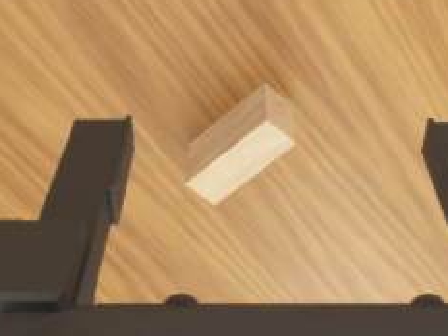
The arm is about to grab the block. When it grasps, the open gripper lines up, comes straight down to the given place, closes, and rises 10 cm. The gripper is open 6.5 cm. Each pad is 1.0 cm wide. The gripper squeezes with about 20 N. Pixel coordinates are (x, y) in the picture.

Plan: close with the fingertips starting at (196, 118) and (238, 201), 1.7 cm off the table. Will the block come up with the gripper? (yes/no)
yes
